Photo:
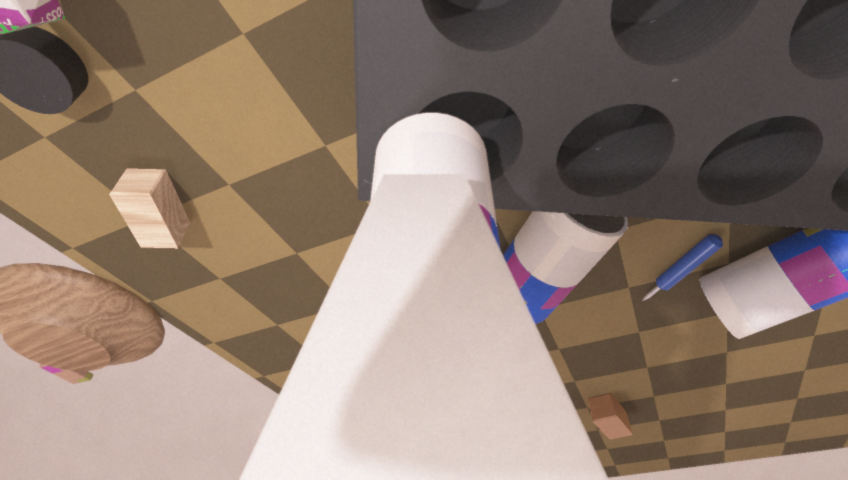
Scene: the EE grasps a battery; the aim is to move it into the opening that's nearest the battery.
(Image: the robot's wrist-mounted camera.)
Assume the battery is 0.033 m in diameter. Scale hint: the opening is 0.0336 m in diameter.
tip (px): [430, 160]
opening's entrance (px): [464, 144]
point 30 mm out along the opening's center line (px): [471, 216]
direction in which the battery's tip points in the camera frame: [0.00, -0.73, 0.68]
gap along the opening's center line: 0 mm
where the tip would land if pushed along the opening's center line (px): [430, 160]
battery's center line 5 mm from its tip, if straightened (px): [431, 171]

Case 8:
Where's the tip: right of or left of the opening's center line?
left

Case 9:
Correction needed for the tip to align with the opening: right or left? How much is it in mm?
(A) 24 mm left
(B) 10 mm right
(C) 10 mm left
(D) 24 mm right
B

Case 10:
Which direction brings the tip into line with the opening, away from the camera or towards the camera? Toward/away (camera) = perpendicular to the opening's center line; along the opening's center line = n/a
towards

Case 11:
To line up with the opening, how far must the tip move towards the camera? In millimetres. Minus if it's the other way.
5
